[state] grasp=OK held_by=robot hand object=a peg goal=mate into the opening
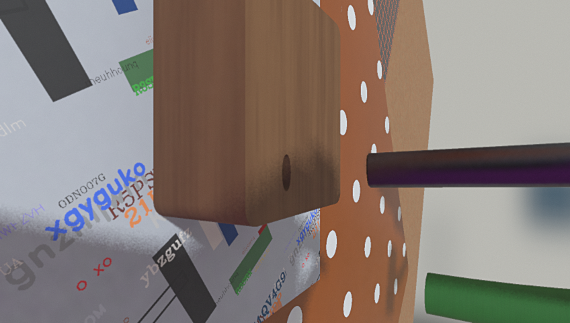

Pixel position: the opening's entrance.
[286, 172]
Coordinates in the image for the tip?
[368, 170]
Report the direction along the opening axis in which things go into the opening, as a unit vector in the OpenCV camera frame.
[-0.87, 0.00, 0.49]
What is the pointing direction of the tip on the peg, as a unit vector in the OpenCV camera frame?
[-0.87, 0.04, 0.49]
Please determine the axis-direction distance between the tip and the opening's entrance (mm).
17.0 mm
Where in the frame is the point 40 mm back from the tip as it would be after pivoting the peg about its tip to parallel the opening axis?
[556, 172]
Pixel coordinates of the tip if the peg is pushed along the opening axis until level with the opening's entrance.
[310, 169]
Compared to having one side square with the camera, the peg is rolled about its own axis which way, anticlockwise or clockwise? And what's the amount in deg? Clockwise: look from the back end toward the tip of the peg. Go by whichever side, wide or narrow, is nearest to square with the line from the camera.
Anticlockwise, 0.8 deg
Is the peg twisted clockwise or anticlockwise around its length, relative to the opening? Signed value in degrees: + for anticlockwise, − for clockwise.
0.0
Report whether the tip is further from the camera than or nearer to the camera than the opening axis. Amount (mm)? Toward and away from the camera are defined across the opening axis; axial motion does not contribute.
Further, 14.2 mm
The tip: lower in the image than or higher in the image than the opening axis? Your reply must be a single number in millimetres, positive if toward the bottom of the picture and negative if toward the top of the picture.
-1.0
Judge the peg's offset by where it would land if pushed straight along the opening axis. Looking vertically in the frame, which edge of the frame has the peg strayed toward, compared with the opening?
The top edge
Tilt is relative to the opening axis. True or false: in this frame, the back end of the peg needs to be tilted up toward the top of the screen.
False
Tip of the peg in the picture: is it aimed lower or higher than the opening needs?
lower
